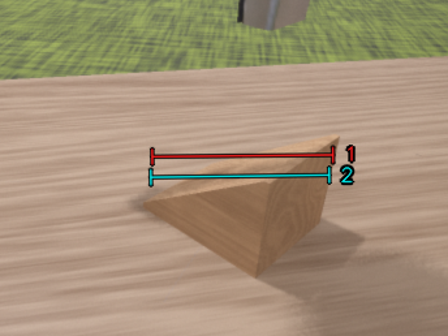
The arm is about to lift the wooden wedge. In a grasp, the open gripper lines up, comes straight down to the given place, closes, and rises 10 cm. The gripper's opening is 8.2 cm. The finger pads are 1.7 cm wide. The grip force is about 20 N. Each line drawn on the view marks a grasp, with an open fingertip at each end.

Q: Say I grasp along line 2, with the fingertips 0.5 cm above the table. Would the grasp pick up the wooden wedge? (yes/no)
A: no
